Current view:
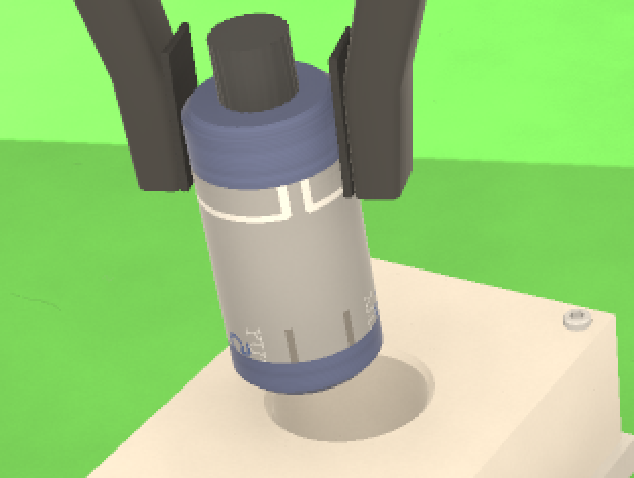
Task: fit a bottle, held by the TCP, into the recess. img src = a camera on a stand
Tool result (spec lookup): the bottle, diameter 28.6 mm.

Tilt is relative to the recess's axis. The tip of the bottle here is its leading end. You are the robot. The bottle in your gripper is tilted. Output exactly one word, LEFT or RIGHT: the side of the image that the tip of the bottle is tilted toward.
RIGHT
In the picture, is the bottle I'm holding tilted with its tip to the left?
No
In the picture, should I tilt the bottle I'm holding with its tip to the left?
Yes
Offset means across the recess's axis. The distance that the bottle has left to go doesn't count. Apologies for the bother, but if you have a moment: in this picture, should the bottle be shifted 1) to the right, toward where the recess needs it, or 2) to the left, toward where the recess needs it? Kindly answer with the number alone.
1
